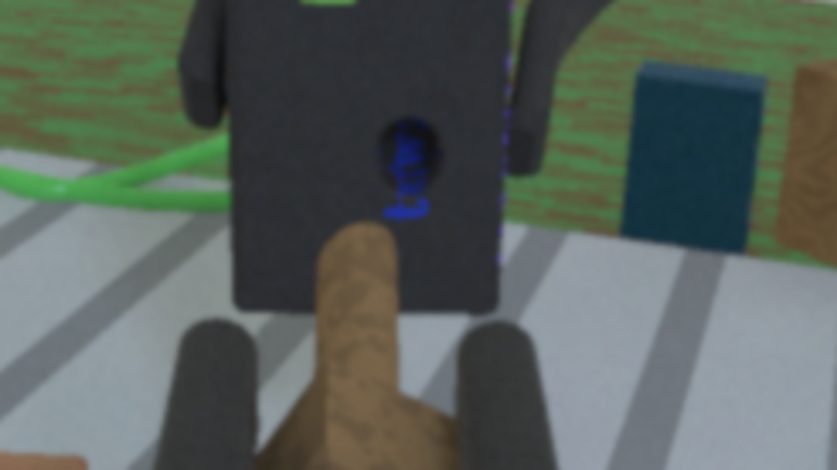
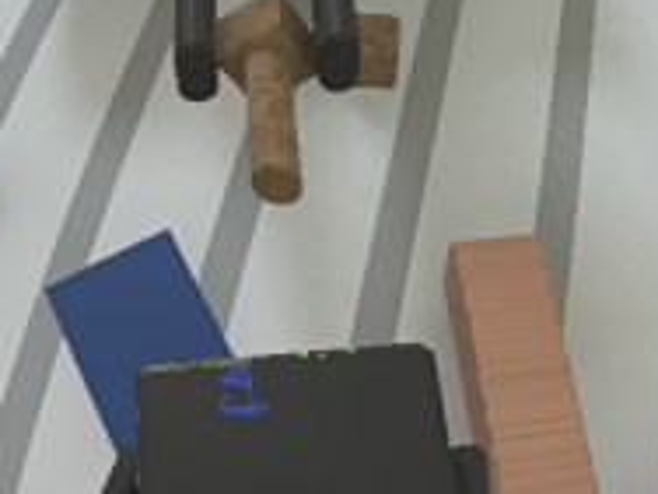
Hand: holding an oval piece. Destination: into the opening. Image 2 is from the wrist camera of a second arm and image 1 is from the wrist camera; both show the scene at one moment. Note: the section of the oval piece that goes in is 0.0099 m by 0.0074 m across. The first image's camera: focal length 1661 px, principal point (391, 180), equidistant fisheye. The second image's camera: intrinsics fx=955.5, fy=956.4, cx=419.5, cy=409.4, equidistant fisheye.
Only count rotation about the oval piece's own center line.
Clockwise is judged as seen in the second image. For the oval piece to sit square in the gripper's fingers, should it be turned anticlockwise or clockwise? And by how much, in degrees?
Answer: clockwise, 31°

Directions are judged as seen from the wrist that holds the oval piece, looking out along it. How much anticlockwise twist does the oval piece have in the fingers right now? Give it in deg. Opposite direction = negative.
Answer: -31

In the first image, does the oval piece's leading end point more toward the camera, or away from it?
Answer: away

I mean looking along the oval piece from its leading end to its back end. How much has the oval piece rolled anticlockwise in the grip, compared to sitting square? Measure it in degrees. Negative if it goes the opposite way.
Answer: +31

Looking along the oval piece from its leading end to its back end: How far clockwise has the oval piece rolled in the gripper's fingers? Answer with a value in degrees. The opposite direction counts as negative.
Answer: -31
